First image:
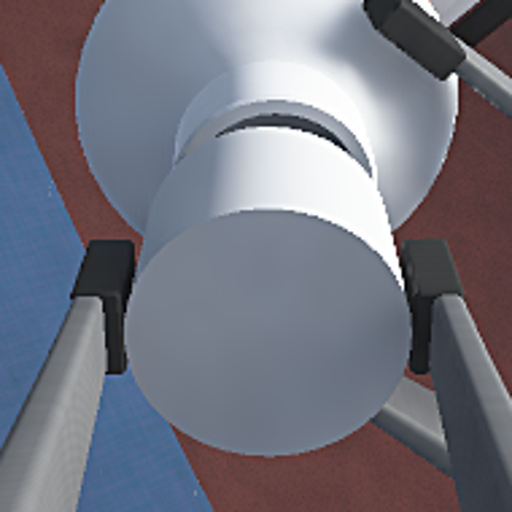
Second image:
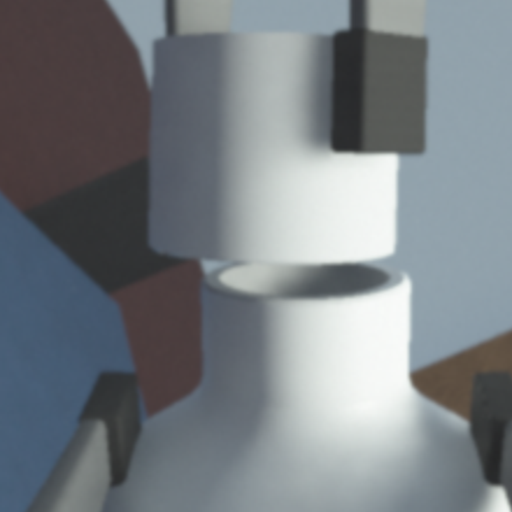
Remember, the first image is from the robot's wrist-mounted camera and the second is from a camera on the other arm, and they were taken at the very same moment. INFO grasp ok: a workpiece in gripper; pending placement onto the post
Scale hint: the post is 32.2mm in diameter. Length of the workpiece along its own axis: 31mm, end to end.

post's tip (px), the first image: (275, 192)
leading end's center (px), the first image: (267, 240)
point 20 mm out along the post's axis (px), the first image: (280, 255)
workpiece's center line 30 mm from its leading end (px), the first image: (267, 338)
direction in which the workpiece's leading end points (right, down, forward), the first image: [0.00, -0.29, 0.96]
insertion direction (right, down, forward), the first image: [-0.04, -0.34, 0.94]
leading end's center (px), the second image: (271, 247)
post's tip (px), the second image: (305, 276)
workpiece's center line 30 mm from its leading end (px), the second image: (276, 48)
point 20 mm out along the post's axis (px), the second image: (305, 147)
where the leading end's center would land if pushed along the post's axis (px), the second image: (271, 279)
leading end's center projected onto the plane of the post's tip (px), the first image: (266, 224)
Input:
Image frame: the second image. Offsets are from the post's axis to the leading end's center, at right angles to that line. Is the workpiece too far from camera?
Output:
No
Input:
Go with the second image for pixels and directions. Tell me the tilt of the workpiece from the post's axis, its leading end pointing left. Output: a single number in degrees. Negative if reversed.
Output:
1
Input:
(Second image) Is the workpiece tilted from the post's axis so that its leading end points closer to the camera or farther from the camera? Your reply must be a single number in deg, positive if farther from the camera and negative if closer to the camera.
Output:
-4
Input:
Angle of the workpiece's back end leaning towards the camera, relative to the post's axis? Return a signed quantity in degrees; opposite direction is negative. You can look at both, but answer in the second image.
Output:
-4
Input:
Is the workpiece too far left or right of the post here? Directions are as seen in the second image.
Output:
left
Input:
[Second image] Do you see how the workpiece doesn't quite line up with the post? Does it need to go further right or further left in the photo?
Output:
It needs to go further right.
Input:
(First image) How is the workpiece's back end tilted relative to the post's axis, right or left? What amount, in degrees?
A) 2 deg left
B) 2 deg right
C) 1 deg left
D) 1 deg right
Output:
A
